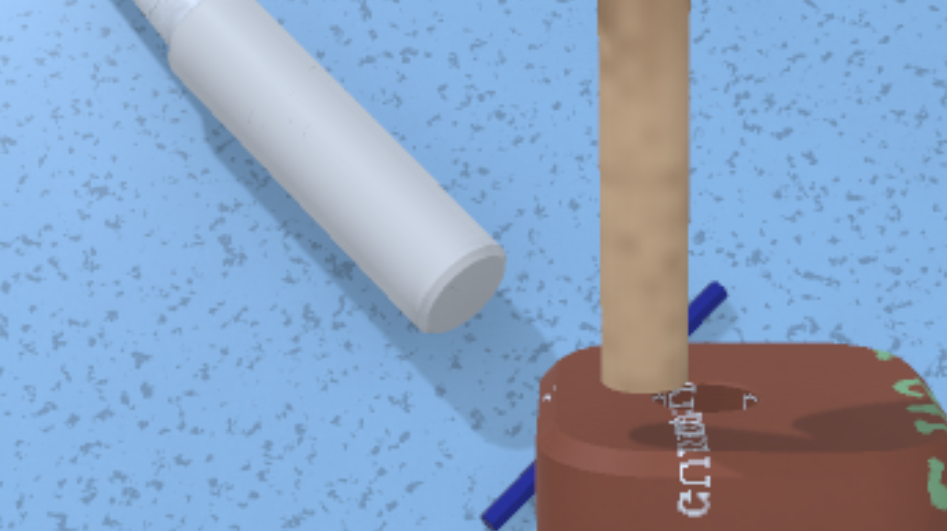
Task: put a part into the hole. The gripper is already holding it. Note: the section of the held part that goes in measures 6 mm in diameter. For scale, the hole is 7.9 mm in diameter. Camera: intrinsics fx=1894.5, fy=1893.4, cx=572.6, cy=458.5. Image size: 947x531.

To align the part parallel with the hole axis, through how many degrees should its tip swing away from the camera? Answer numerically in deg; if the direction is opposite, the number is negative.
-2
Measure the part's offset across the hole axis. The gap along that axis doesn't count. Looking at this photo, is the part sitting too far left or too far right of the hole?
It's sitting too far left.
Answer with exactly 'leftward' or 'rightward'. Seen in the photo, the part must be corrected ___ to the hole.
rightward
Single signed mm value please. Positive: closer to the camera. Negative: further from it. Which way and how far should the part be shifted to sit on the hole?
-9.4
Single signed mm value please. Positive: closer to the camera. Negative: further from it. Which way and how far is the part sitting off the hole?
9.4
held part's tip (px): [644, 379]
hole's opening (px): [706, 396]
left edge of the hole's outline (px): [653, 395]
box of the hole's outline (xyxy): [653, 381, 759, 411]
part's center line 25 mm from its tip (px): [644, 13]
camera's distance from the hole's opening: 14.2 cm
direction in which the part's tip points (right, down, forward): [0.01, 0.94, 0.35]
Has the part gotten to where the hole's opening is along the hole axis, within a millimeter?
no
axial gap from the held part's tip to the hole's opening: 3.8 mm
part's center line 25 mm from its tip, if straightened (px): [649, 12]
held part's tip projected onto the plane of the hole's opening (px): [644, 432]
